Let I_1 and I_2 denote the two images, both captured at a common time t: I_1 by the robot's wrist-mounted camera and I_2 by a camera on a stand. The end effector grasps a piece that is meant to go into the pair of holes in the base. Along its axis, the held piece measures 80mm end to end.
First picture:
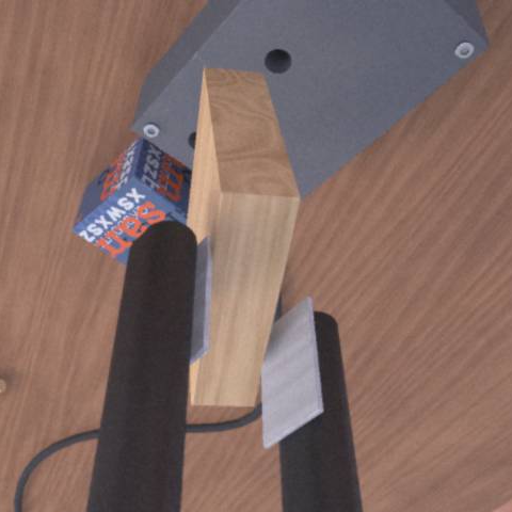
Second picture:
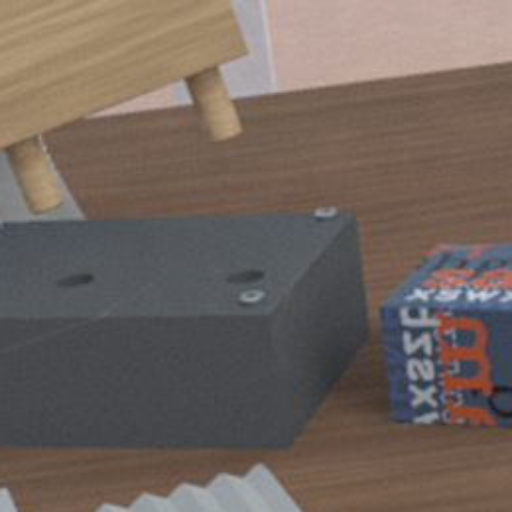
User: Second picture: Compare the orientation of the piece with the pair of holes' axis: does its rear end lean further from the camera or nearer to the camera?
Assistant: further
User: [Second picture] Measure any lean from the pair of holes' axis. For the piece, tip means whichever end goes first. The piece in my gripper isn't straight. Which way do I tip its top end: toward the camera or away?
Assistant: Toward the camera.
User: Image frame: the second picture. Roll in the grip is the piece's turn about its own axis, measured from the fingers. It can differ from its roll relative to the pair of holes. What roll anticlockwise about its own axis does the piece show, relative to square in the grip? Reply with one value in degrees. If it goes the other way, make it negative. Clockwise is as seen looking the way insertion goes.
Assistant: +31.4
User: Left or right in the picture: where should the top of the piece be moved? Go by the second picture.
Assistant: Right
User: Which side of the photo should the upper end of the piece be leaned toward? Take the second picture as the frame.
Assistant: The right.
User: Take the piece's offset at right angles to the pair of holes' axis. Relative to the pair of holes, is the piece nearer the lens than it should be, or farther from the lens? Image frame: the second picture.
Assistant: Nearer
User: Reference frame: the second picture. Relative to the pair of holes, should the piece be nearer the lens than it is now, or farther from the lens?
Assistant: Farther
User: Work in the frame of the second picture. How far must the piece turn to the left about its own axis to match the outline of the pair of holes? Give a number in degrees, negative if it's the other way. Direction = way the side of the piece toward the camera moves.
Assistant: +31.4
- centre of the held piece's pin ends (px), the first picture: (216, 145)
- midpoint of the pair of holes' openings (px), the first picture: (237, 103)
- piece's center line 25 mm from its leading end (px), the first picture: (222, 187)
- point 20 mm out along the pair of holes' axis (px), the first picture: (232, 139)
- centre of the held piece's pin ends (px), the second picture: (137, 173)
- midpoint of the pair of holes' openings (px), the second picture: (158, 278)
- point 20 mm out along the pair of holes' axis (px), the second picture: (143, 192)
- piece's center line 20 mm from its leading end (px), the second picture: (102, 84)
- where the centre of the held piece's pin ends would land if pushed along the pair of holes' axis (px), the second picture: (157, 286)
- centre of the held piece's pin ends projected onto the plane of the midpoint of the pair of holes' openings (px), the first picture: (222, 98)
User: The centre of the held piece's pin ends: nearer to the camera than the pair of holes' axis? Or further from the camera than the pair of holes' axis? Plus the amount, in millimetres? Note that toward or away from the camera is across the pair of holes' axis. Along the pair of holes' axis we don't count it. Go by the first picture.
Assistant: 1.3 mm nearer
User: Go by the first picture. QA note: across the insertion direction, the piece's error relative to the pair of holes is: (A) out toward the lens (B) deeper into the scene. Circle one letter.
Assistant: A
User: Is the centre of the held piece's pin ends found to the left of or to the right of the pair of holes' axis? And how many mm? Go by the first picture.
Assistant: 4.9 mm left
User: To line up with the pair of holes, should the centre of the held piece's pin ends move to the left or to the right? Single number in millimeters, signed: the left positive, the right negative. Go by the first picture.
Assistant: -4.9
